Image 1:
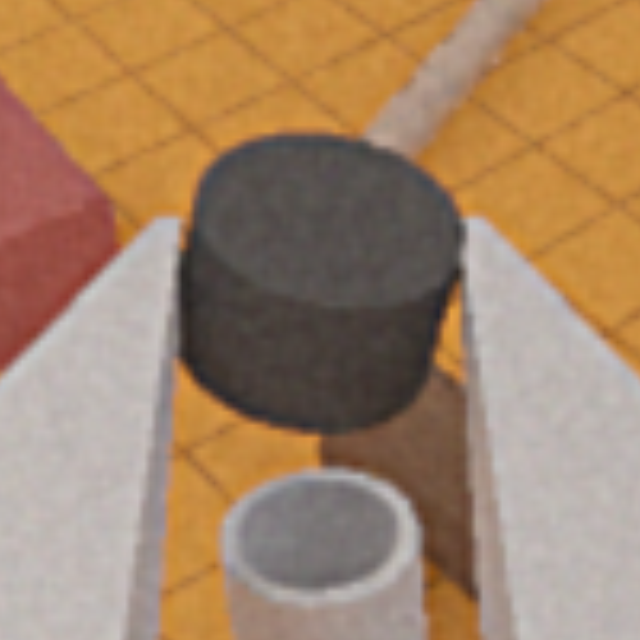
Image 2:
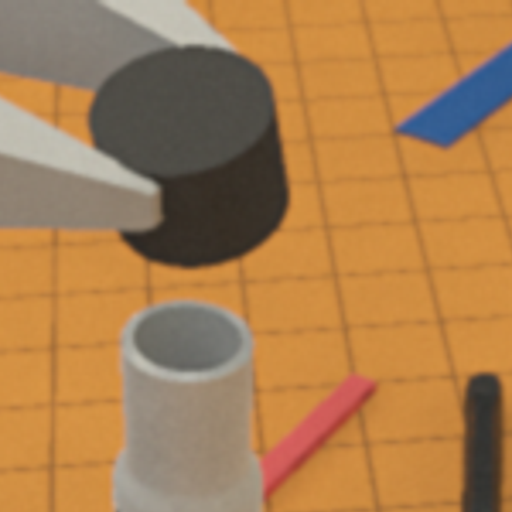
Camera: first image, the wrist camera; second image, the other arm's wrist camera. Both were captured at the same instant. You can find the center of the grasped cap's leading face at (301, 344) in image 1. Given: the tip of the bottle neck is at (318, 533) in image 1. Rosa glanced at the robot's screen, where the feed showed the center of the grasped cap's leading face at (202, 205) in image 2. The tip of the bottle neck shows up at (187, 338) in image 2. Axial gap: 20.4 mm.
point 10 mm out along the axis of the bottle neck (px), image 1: (310, 452)
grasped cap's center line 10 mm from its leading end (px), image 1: (321, 255)
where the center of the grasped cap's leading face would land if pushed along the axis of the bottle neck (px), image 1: (319, 515)
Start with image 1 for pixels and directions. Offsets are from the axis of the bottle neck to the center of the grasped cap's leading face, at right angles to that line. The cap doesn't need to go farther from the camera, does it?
No, it doesn't.
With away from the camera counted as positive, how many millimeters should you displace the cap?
-2.3 mm
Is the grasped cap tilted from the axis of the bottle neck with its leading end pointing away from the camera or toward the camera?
away
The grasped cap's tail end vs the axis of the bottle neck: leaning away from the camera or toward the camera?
toward
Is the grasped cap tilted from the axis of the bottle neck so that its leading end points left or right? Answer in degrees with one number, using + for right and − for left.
-13.2
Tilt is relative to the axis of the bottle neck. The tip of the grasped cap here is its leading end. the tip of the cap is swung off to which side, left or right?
left
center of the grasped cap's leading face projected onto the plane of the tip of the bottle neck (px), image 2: (201, 344)
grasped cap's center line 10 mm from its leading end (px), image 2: (187, 139)
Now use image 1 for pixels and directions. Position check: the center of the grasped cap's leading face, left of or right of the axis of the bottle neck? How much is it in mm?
right, 0.2 mm
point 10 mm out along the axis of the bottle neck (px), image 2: (186, 272)
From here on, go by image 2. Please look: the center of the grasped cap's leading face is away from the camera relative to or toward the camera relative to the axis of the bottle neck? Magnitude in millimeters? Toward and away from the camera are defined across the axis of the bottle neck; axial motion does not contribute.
toward, 1.3 mm
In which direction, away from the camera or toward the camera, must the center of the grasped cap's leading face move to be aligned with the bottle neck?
away
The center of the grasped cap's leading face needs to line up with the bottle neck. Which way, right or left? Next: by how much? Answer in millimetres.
left, 1.9 mm
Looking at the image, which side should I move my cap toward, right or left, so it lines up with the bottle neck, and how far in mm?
Left, 1.9 mm
